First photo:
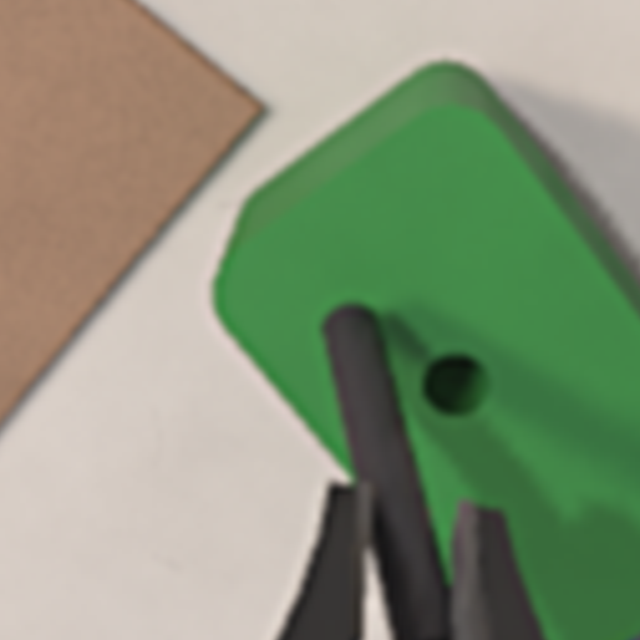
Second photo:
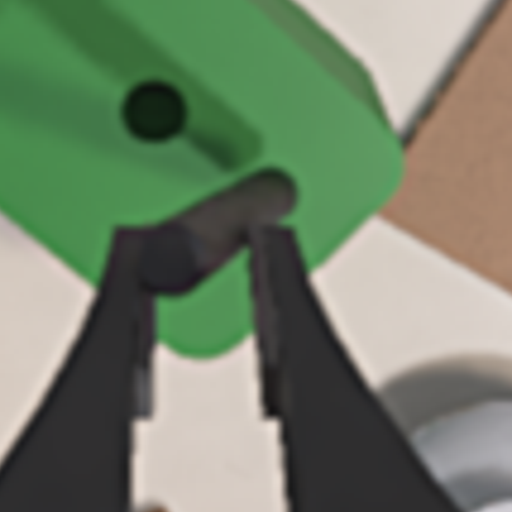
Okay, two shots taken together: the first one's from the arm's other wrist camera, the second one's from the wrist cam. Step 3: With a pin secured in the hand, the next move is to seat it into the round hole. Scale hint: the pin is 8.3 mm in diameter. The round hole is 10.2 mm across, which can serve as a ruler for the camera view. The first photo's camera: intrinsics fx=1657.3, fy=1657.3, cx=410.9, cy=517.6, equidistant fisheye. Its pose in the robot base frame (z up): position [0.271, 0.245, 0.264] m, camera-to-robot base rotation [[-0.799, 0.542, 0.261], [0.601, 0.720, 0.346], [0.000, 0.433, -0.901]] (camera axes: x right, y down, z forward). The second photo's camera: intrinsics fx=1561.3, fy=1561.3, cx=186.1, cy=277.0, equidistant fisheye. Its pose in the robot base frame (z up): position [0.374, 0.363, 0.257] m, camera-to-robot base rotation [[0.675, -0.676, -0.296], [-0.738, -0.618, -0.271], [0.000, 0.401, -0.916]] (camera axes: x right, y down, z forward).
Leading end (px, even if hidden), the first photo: [349, 322]
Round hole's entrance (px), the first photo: [455, 385]
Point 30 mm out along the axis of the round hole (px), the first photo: [461, 468]
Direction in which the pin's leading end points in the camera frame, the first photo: [-0.17, -0.66, 0.73]
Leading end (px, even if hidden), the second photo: [272, 193]
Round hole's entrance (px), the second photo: [154, 112]
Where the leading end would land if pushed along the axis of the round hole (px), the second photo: [269, 173]
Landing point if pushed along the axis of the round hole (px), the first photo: [351, 303]
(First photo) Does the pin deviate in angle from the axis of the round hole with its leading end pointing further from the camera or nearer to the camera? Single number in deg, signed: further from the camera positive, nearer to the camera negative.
-16
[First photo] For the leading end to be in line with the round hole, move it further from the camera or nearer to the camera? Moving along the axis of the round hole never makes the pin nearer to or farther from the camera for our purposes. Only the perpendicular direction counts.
Further
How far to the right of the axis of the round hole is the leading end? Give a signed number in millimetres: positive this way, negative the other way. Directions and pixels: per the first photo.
-15.3
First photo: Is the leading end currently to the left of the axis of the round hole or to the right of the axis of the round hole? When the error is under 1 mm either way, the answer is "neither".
Left
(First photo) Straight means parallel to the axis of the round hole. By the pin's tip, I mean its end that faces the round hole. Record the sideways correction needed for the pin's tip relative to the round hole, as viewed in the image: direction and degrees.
Right, 10°
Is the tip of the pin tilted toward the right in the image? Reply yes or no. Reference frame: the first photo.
no
